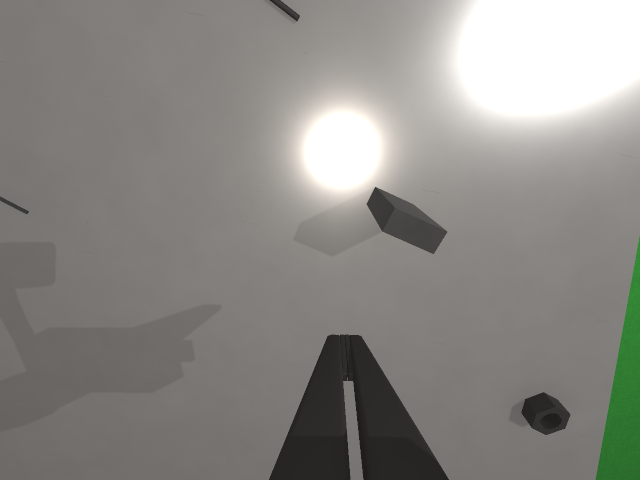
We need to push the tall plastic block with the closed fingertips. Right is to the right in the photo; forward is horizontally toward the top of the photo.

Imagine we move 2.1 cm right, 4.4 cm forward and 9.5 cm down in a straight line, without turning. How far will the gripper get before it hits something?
About 9.0 cm
